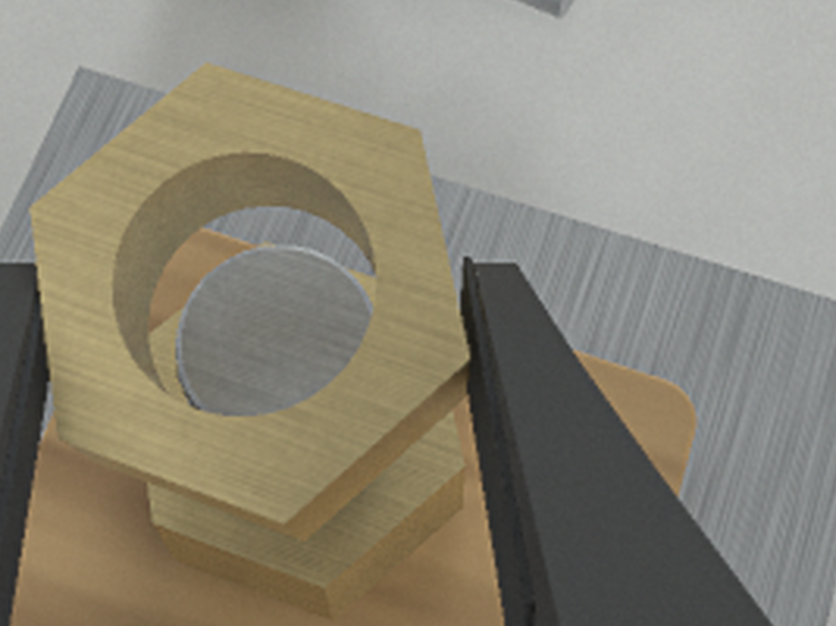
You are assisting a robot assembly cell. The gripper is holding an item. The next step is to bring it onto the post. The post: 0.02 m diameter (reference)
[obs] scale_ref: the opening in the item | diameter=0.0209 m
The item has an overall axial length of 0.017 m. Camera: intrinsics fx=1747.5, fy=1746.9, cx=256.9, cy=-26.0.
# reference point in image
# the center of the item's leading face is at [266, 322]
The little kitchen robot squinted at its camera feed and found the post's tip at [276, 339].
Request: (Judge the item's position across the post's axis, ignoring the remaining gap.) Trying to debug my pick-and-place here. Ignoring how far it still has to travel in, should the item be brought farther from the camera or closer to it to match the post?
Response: Farther

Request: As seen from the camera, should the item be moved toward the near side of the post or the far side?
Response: far

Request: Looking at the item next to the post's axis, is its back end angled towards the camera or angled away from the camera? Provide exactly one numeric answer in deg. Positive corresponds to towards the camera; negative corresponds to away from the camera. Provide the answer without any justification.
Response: 8

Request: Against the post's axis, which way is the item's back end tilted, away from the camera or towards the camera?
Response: towards
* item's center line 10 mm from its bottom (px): [253, 299]
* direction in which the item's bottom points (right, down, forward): [0.11, 0.38, 0.92]
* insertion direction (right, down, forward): [0.09, 0.51, 0.85]
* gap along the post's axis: 11.6 mm
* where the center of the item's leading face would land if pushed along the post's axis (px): [277, 365]
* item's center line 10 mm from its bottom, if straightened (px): [255, 281]
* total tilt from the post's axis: 9°
